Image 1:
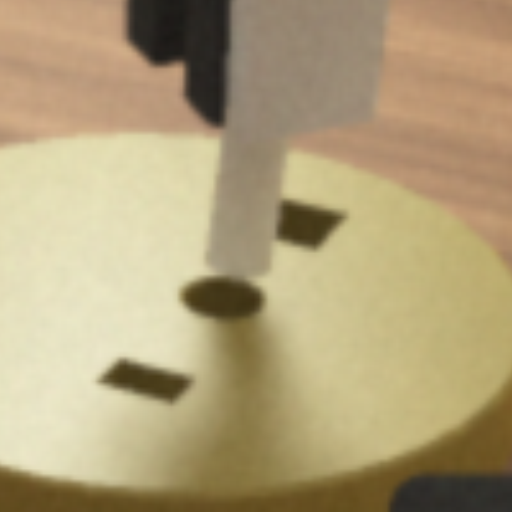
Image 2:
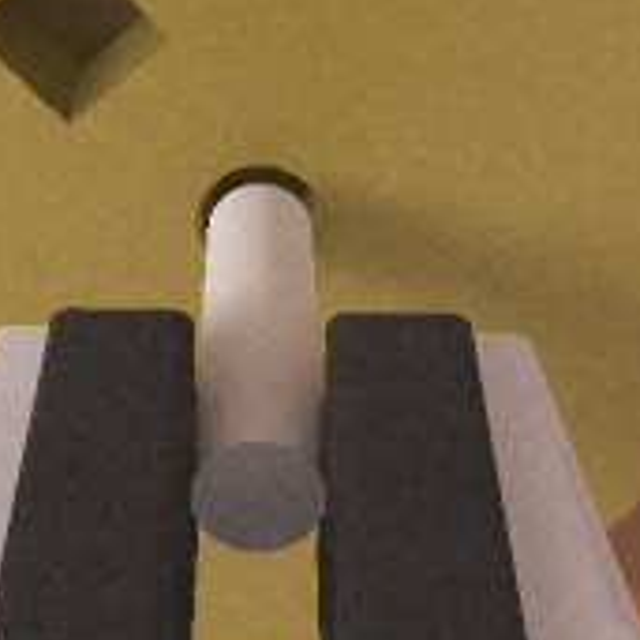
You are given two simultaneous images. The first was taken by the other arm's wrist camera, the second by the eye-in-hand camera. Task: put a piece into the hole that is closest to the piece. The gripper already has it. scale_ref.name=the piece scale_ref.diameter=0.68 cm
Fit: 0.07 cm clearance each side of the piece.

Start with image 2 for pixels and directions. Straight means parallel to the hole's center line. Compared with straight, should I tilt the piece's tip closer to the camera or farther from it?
Closer to the camera.
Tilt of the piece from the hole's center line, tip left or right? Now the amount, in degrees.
Left, 0.2 degrees
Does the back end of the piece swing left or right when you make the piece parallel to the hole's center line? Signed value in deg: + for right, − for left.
-0.2
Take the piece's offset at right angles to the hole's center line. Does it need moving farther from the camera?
Yes.
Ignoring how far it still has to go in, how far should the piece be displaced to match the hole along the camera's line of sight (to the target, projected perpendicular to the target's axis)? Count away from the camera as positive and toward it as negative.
+1.5 mm
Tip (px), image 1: (237,263)
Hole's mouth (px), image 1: (222,297)
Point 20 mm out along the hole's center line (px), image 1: (233,121)
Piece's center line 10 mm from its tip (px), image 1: (250,175)
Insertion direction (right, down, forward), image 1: [-0.01, 0.86, 0.52]
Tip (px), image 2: (260,230)
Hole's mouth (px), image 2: (261,222)
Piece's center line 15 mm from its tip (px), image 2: (259,347)
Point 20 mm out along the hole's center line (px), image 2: (259,398)
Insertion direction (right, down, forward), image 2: [0.03, -0.53, 0.85]
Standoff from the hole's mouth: 3.7 mm
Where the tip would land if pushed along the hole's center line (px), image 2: (260,203)
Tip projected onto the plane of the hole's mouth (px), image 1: (235,294)
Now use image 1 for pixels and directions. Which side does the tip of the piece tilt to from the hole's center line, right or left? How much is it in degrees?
Left, 4.0 degrees
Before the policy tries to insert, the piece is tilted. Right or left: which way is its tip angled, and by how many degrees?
Left, 4.0 degrees
